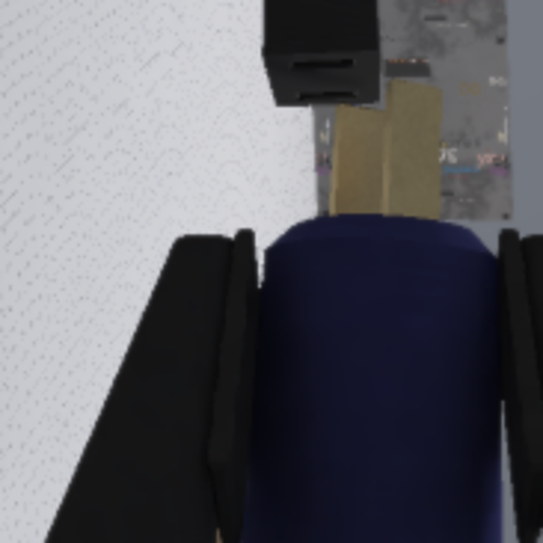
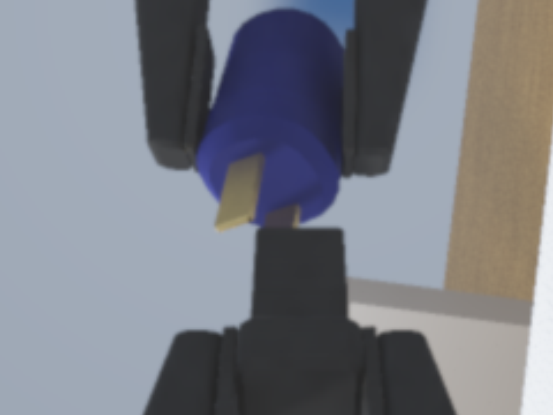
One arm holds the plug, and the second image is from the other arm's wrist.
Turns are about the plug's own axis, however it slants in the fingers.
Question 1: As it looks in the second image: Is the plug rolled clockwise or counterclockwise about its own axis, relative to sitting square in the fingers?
Counterclockwise
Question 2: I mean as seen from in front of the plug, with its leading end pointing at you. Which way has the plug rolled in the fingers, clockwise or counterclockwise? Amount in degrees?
Counterclockwise, 29 degrees
